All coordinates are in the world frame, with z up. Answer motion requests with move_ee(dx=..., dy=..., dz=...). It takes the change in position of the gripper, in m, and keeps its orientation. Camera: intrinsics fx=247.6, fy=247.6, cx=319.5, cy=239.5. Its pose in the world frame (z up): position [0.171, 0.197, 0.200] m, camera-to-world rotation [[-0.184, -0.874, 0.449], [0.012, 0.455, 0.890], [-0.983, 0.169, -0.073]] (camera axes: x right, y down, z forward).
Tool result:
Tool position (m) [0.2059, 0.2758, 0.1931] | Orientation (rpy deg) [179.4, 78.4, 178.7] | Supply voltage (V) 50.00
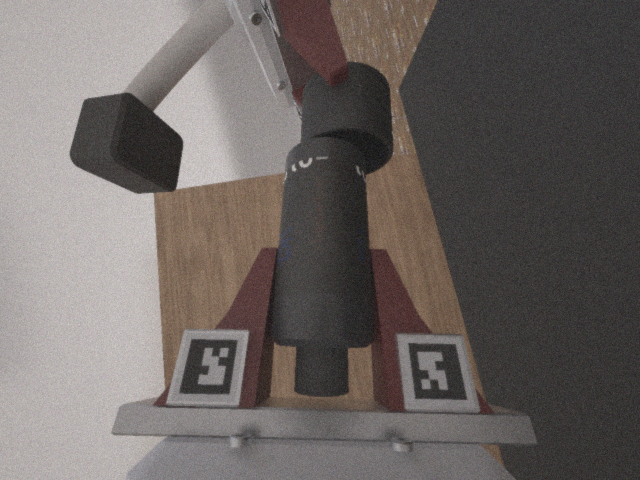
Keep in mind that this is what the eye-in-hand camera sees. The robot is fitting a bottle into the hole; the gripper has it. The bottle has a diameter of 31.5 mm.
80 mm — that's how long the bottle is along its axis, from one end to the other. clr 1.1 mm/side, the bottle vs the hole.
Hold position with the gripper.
move_ee(dx=0.0000, dy=0.0000, dz=0.0000)
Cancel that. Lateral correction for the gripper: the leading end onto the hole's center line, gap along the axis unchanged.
move_ee(dx=-0.0017, dy=0.0000, dz=-0.0082)
